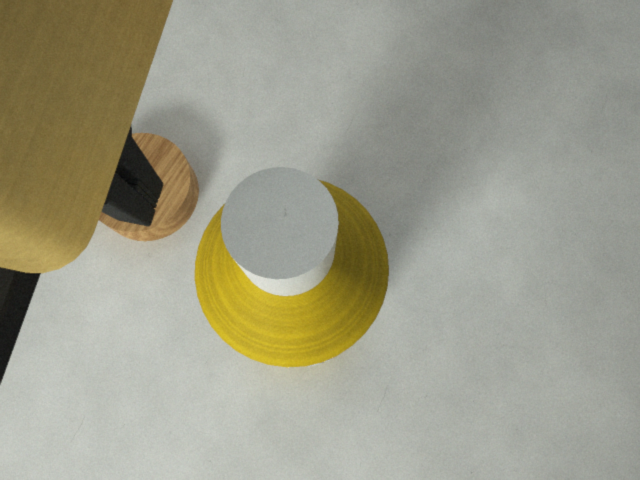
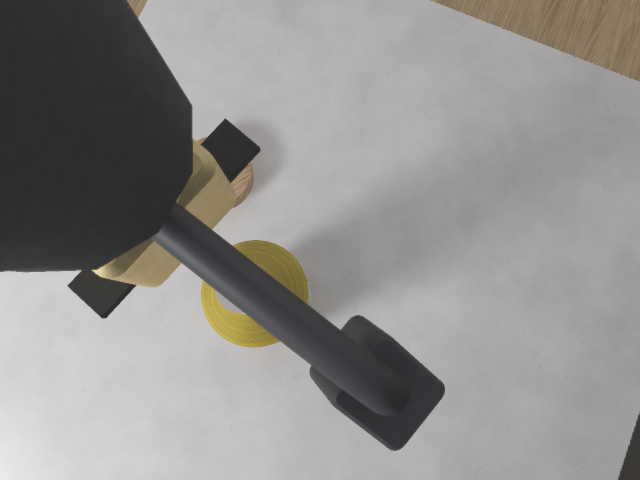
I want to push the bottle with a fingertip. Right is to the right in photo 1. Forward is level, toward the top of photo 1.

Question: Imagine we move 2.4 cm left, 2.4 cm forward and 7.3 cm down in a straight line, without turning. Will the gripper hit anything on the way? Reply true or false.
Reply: false
